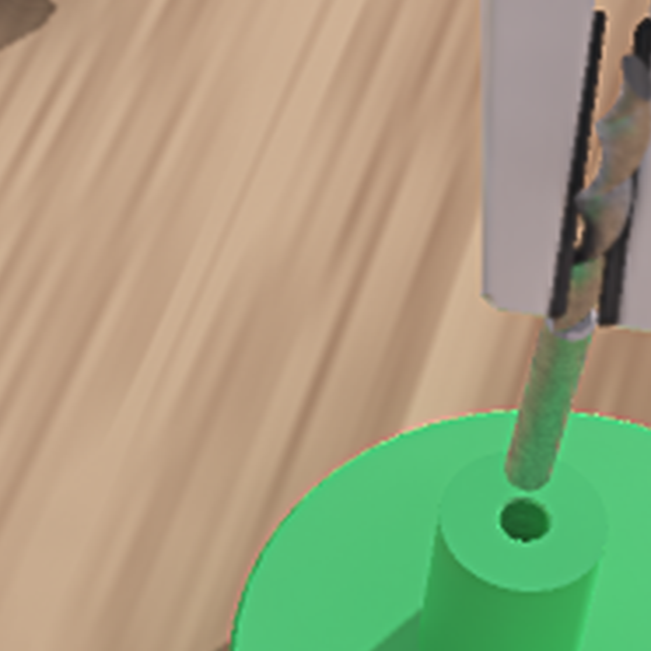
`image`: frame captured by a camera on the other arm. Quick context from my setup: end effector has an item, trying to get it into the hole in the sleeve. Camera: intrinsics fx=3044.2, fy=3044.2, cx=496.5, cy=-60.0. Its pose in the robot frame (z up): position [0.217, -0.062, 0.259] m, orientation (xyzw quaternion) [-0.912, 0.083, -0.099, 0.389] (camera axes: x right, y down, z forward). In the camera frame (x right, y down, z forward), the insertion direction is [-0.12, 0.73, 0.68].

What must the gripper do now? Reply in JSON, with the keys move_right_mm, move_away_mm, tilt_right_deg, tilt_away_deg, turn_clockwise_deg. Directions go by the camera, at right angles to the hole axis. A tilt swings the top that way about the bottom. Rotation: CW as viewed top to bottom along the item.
{"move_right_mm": 0.5, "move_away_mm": 0.0, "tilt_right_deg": -2, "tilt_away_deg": 11, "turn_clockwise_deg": 0}
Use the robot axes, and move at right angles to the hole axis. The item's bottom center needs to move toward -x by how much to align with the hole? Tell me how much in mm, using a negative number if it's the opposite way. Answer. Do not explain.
-0.5
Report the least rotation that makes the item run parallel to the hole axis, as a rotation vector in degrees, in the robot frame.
[-11, 3, 0]
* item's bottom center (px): (527, 471)
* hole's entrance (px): (523, 519)
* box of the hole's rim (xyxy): [499, 499, 548, 540]
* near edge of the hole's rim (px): (519, 539)
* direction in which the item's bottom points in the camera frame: [-0.11, 0.57, 0.81]
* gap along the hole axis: 6.3 mm
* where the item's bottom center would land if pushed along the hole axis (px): (517, 518)
